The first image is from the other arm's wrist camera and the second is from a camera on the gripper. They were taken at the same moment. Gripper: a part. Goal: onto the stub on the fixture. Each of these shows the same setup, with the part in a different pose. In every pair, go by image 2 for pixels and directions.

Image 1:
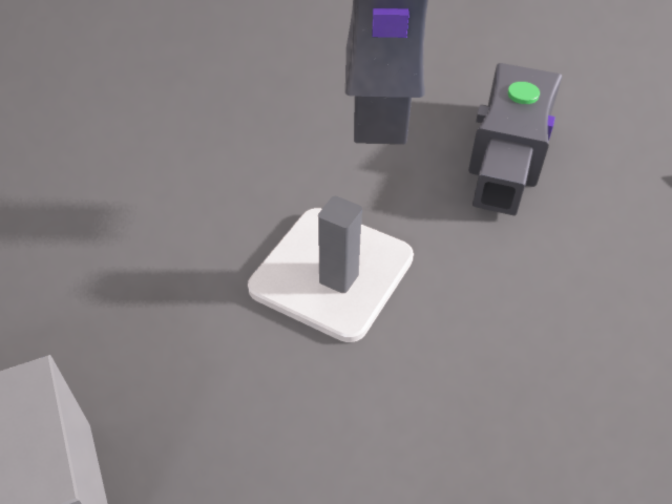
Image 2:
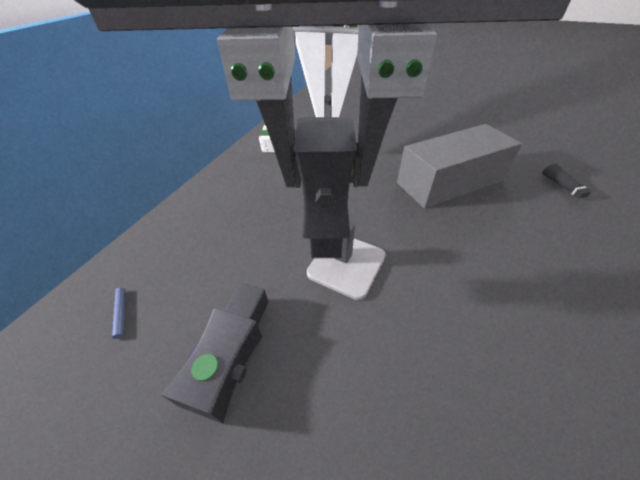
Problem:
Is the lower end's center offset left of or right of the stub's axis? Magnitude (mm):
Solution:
Left, 12 mm

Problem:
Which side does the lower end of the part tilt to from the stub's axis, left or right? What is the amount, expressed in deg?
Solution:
0°

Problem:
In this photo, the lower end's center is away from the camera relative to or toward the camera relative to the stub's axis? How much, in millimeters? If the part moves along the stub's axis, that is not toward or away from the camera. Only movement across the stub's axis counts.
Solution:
Toward, 31 mm

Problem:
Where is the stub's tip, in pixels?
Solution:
(345, 224)

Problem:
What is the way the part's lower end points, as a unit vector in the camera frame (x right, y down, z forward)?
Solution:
[0.02, 0.69, 0.72]

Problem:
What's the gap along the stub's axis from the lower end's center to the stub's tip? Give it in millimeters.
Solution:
12 mm

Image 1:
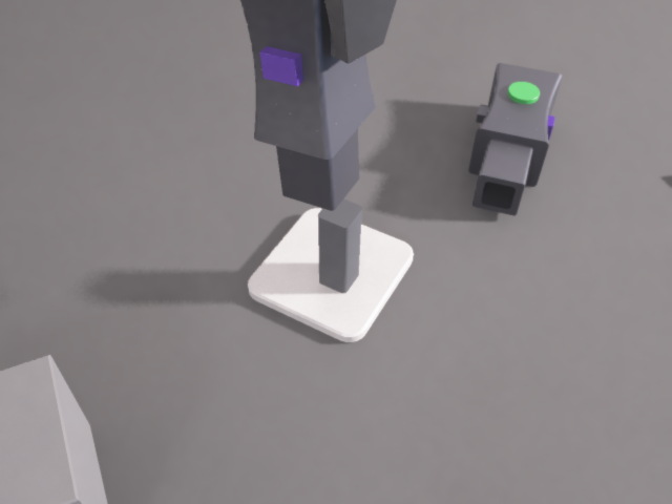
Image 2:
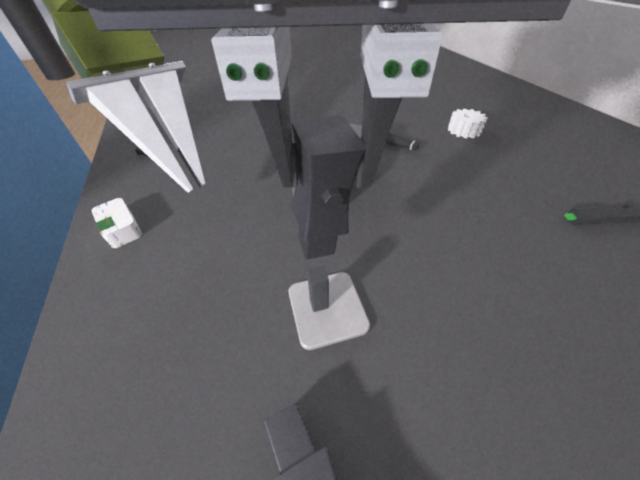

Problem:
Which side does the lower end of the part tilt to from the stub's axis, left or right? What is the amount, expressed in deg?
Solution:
Left, 5°

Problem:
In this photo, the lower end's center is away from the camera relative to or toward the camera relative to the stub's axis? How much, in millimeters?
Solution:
Away, 9 mm

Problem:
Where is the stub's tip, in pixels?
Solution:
(317, 274)

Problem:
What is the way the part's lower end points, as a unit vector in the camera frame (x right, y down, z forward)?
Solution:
[-0.07, 0.68, 0.73]

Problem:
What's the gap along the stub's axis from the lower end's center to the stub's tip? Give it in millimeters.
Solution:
18 mm

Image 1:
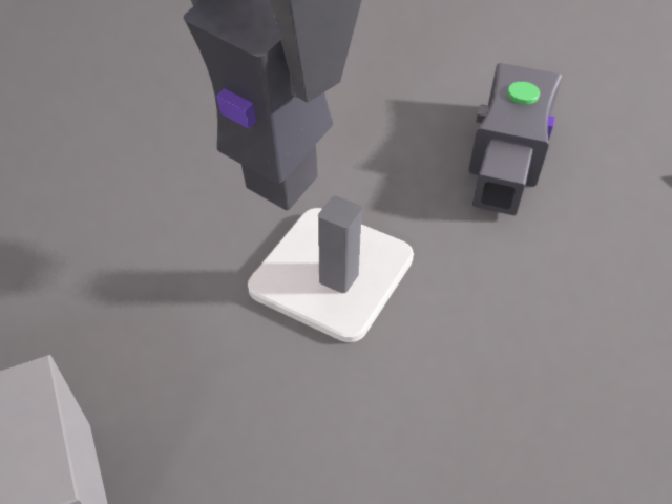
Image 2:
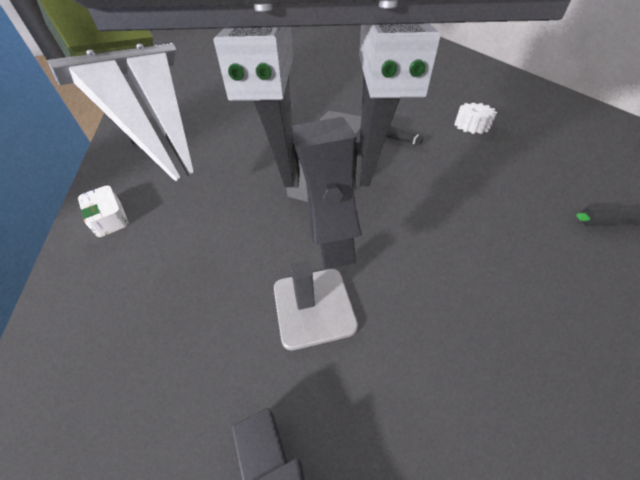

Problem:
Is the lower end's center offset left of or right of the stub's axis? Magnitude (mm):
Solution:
Right, 22 mm

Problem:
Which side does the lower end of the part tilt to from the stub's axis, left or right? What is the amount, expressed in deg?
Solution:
Right, 6°

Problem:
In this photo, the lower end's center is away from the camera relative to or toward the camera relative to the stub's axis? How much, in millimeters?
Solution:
Away, 5 mm

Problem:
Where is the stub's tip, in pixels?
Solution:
(301, 269)

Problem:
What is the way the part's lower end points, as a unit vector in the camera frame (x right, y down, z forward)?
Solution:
[0.13, 0.79, 0.61]

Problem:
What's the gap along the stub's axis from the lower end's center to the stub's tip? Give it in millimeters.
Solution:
5 mm

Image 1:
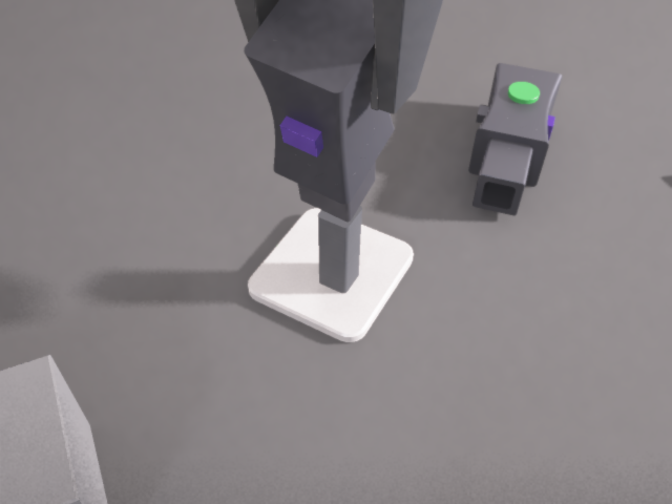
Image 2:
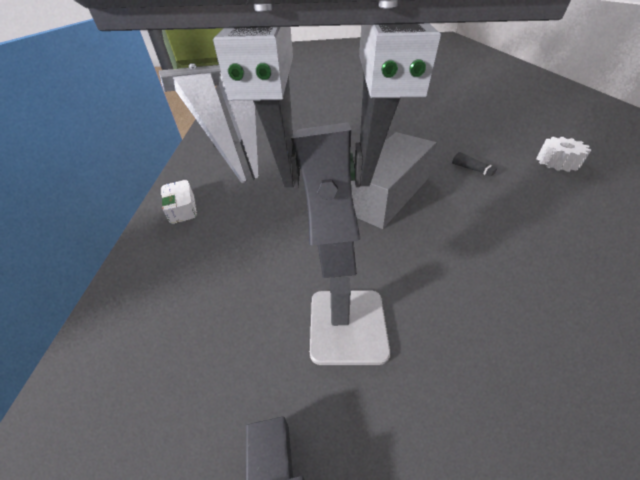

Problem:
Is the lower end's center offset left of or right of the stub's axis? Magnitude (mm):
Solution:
Left, 1 mm

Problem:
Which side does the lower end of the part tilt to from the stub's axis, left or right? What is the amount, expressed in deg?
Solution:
Right, 6°

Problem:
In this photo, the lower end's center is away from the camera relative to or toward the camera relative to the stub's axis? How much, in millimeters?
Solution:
Away, 3 mm

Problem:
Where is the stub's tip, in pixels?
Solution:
(340, 285)

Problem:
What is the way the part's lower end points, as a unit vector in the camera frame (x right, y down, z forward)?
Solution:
[0.14, 0.89, 0.44]

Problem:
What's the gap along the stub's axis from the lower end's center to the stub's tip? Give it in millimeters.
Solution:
13 mm
